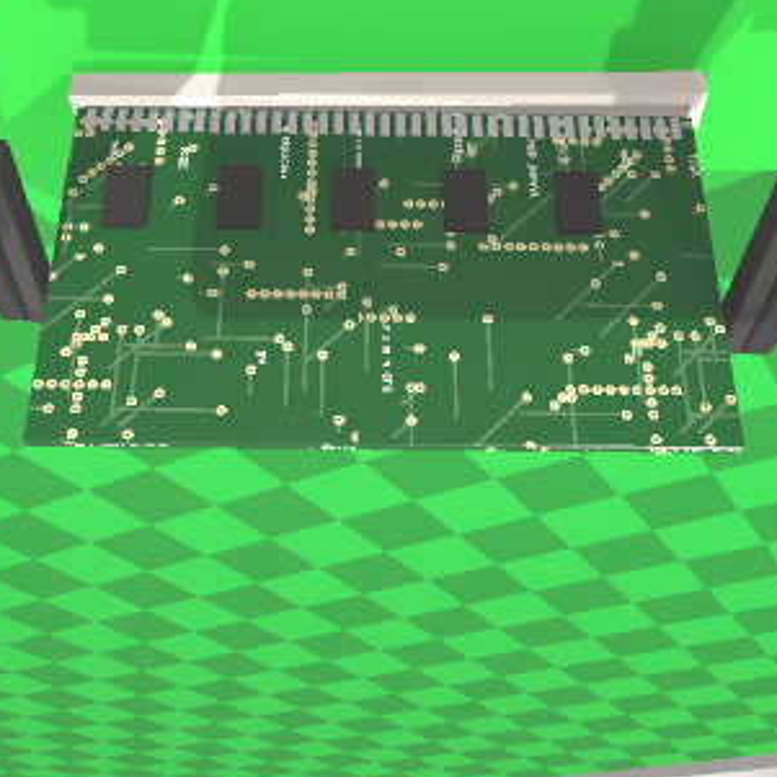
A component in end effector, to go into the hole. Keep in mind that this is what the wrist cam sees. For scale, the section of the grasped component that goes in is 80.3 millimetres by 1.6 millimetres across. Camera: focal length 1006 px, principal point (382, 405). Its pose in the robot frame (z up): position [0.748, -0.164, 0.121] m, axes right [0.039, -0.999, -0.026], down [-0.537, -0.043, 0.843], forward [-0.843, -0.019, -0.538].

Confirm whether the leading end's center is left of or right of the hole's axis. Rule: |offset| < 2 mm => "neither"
neither

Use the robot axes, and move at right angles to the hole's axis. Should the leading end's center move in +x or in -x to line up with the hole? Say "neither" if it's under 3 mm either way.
neither

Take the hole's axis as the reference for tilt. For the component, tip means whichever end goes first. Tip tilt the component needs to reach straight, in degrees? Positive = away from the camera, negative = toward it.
+8°

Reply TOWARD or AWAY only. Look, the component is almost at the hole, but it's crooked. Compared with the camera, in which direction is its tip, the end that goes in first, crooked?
TOWARD

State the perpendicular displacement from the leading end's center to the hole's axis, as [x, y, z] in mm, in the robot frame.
[-1.7, 0.2, 0.0]

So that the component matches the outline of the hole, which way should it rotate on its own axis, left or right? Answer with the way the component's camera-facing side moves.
Left

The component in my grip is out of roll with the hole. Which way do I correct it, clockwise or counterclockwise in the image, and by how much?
Counterclockwise, by 3°.

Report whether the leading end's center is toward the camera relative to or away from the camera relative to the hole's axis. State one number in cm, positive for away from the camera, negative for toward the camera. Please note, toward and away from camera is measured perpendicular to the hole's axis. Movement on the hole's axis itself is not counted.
-0.2

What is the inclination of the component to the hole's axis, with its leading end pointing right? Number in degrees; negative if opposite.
-2

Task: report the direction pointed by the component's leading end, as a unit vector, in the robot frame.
[0.13, 0.03, -0.99]

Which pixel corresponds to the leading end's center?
(386, 115)

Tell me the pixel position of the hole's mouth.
(384, 111)

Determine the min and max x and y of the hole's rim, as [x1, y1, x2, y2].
[95, 104, 679, 118]

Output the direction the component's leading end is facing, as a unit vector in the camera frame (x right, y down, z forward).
[0.00, -0.91, 0.42]

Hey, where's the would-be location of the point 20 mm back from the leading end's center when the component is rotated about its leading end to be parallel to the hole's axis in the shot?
(382, 228)

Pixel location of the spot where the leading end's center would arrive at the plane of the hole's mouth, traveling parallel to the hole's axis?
(386, 101)

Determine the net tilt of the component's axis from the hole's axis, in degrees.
8
